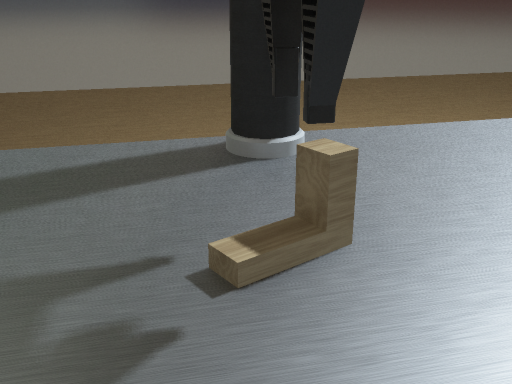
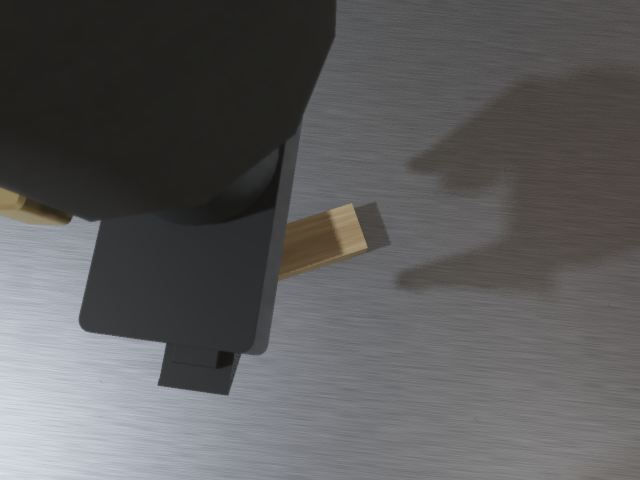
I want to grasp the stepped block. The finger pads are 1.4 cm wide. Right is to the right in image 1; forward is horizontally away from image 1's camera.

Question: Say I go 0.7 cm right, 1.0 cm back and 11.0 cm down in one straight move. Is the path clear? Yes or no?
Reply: No
